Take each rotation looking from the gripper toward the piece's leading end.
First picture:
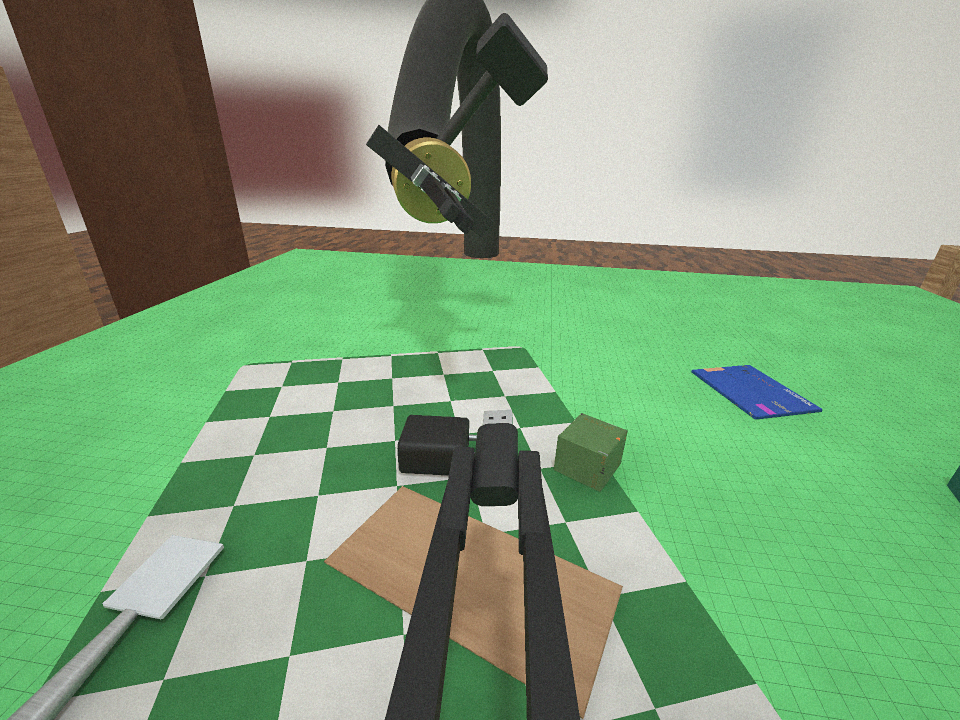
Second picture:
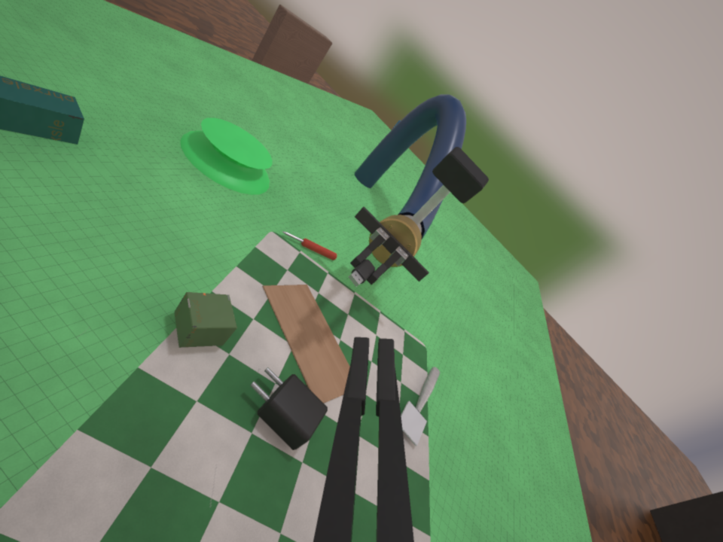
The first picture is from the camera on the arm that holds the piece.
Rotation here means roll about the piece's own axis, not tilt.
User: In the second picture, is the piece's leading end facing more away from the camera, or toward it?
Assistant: Toward

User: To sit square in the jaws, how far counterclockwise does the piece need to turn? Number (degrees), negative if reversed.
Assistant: -8
